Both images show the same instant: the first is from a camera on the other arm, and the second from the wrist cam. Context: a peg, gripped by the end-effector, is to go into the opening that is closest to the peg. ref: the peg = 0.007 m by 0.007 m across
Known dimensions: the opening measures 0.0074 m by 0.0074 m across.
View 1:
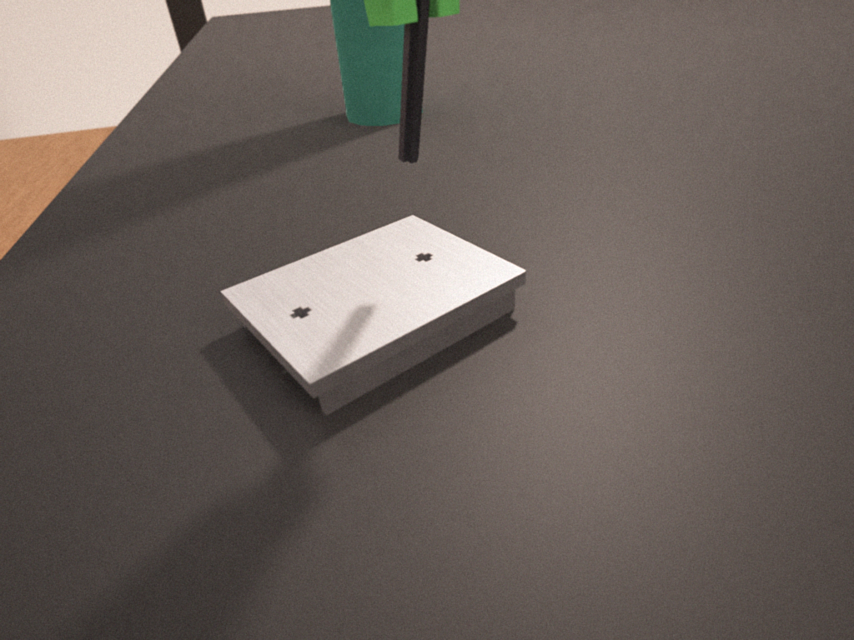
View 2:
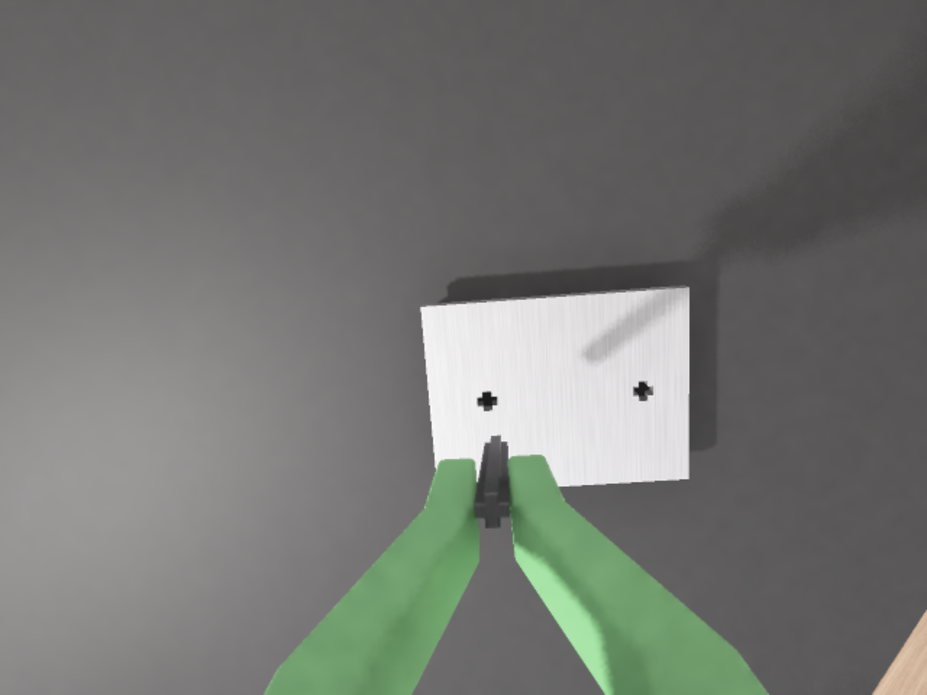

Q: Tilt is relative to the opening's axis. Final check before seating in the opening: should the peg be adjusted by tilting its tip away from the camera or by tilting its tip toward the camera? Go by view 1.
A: It should be adjusted by tilting its tip 9° toward the camera.
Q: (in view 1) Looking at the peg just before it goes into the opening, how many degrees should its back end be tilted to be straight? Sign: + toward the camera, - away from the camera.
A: -9°
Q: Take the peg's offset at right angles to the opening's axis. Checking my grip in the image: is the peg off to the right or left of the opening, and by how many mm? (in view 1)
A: Left, 2.8 mm
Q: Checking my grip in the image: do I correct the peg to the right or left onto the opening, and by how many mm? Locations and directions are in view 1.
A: Right, 2.8 mm
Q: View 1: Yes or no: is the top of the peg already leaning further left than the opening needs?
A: no
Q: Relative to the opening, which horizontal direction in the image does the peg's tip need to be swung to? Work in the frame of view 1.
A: Right
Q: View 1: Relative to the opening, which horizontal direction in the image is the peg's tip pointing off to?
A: Left
